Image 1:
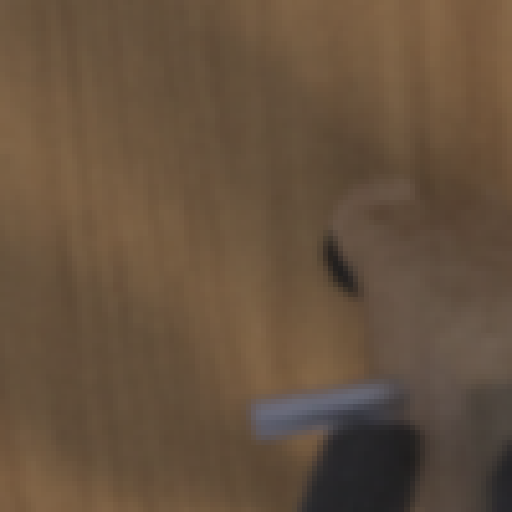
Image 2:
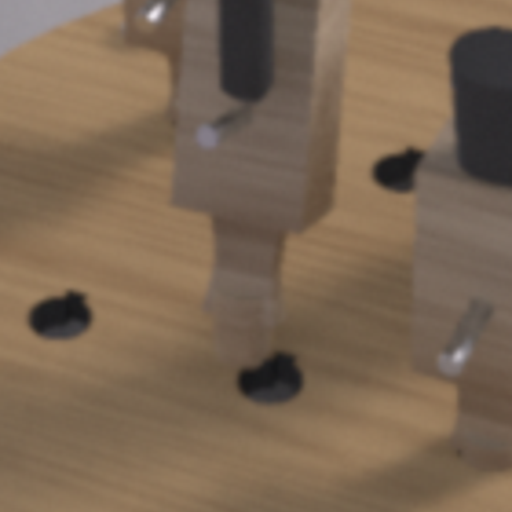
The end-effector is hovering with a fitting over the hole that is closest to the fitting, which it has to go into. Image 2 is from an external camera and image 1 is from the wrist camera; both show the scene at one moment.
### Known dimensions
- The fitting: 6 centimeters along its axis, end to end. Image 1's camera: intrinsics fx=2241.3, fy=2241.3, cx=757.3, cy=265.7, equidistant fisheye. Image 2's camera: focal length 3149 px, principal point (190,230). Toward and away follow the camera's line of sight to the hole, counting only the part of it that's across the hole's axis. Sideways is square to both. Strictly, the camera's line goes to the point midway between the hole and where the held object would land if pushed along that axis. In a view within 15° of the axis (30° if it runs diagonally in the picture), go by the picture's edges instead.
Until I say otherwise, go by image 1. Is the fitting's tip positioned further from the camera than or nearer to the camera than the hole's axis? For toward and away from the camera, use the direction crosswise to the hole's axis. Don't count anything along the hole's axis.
Nearer
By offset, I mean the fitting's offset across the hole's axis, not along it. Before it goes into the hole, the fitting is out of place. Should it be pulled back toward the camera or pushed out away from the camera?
Pushed out
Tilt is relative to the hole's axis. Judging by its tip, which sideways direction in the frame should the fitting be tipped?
Right
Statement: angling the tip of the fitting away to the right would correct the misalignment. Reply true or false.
true
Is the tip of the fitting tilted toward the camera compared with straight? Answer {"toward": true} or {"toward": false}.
{"toward": false}
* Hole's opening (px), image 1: (373,256)
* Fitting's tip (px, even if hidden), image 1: (373,215)
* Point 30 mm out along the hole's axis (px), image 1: (301,464)
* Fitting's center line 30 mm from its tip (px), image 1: (477,378)
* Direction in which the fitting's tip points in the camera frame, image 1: [-0.36, -0.35, 0.86]
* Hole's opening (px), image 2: (270,381)
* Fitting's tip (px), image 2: (240,359)
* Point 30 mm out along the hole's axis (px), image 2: (265,179)
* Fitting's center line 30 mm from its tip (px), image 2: (260,108)
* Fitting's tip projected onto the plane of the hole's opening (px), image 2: (240,368)
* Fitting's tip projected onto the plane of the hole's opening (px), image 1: (376,208)
